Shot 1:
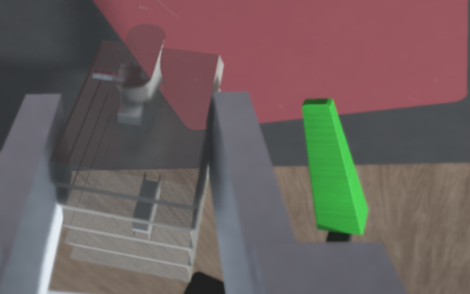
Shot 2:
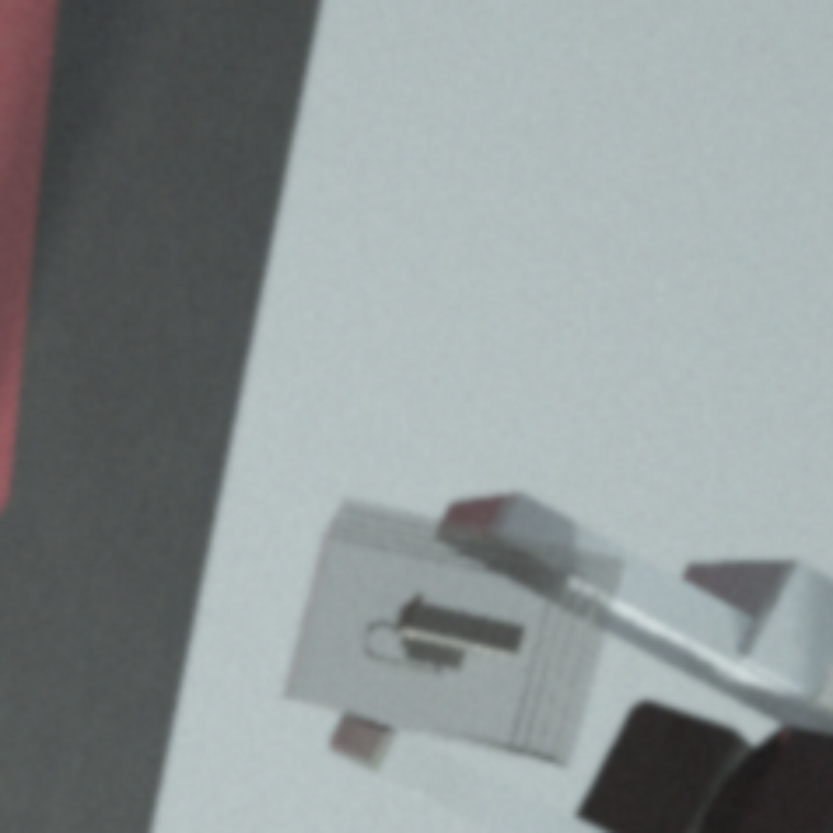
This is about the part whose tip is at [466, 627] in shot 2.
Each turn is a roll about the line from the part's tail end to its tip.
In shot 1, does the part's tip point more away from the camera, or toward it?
Away
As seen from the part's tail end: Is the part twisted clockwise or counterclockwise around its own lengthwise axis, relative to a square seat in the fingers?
Clockwise
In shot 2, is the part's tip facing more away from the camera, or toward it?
Toward
